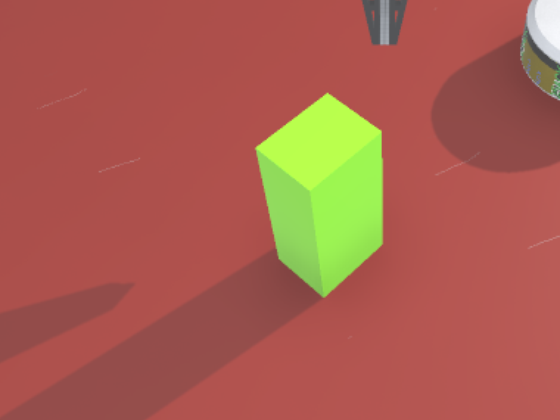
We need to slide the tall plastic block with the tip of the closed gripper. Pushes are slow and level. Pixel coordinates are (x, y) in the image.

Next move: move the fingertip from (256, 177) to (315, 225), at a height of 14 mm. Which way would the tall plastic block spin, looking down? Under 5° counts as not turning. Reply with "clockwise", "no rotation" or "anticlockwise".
no rotation
